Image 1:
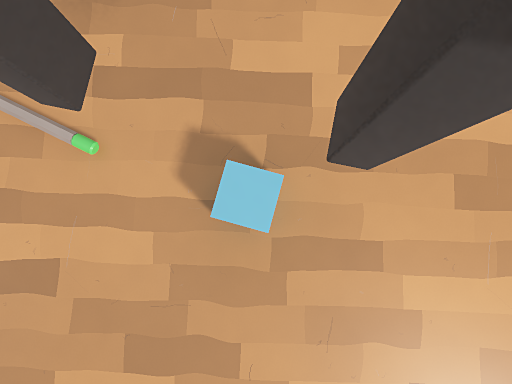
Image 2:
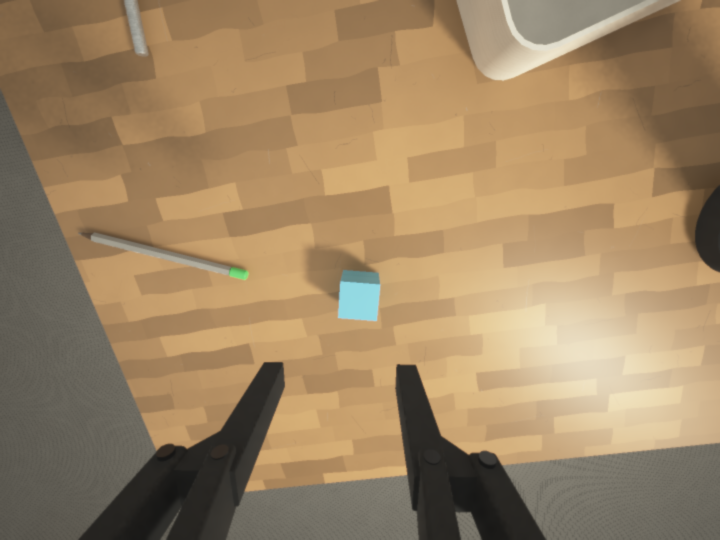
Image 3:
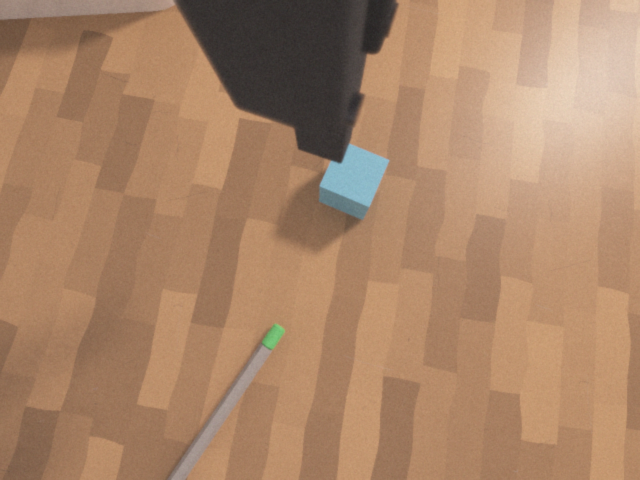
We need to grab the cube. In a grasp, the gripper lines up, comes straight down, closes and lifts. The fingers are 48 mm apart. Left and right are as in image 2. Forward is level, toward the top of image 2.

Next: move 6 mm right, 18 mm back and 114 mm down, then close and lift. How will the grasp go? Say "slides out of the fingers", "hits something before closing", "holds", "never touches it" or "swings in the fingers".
holds
